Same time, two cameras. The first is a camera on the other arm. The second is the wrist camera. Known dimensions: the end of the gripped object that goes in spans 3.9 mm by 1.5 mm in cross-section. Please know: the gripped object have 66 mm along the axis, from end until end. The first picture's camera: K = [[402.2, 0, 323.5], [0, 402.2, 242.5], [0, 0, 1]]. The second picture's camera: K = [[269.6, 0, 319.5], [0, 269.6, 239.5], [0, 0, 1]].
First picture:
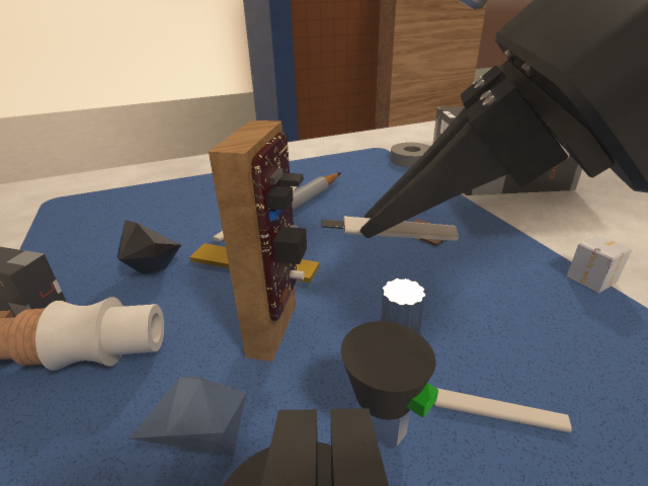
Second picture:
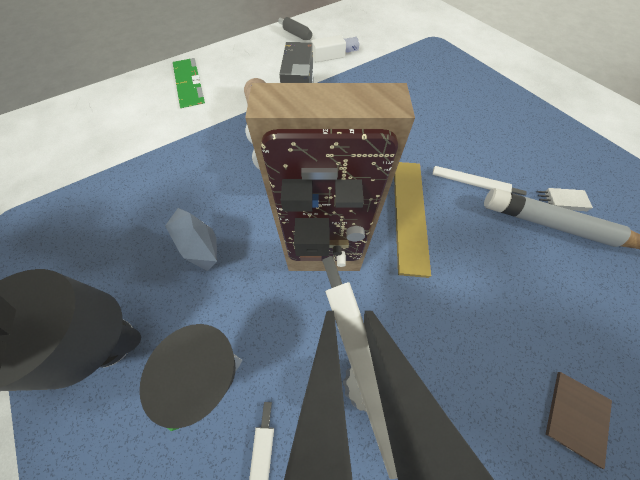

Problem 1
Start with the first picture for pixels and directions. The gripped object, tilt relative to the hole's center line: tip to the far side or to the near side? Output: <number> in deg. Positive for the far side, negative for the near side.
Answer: -21

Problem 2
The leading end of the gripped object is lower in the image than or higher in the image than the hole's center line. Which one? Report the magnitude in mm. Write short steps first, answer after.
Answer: Tip at [321, 223], hole at [302, 246]
Gap along the axis ≈ 7.6 mm
Pushed straight in, it lands at [304, 221]
Its miss has a component of 24.4 px toward the top of the picture
Scale that way ≈ 2.18 px/mm
Offset = 24.4 / 2.18 = 11.2 mm
=> Higher, 11.2 mm
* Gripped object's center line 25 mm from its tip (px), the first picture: [374, 227]
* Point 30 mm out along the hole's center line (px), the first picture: [367, 252]
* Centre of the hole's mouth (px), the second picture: [312, 250]
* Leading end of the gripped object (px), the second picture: [327, 258]
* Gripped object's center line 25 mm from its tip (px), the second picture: [351, 329]
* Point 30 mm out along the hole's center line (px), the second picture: [310, 328]
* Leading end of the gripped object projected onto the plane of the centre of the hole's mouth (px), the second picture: [327, 238]

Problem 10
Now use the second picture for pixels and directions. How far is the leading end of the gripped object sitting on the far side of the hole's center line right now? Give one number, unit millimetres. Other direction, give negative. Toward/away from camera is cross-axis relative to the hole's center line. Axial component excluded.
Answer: -9.6

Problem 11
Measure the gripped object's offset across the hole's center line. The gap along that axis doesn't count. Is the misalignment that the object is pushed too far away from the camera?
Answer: No

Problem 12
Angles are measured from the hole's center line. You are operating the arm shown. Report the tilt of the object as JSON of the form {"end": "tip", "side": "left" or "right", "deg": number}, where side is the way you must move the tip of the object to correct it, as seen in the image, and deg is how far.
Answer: {"end": "tip", "side": "right", "deg": 18}

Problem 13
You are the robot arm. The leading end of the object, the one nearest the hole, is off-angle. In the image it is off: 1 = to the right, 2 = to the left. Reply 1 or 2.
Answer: 2

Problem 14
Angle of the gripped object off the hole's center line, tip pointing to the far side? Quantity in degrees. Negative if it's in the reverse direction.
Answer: -10
